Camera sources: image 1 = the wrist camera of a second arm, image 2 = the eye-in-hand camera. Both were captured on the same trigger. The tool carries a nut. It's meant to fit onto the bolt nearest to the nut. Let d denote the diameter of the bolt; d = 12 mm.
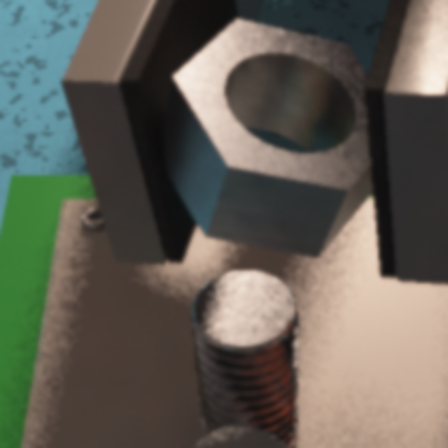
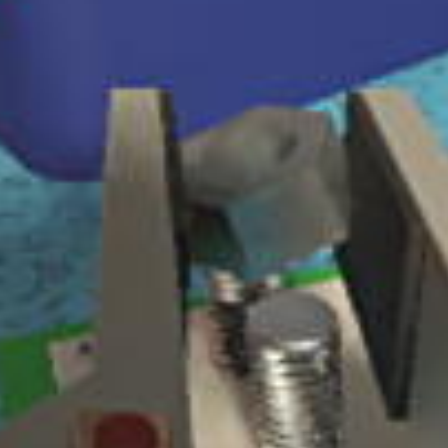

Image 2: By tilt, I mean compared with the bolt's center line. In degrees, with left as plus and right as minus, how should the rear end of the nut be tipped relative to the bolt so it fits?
-16°

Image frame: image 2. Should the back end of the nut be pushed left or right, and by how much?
Right, 16°

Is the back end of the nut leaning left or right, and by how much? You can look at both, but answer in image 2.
Left, 16°

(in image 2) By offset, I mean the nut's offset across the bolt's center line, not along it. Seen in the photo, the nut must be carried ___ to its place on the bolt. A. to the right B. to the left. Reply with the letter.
A

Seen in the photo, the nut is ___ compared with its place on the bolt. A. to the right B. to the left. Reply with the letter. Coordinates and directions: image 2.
B

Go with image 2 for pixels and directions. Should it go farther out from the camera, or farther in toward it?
Farther out from the camera, 3.8 mm.

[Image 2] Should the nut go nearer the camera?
No
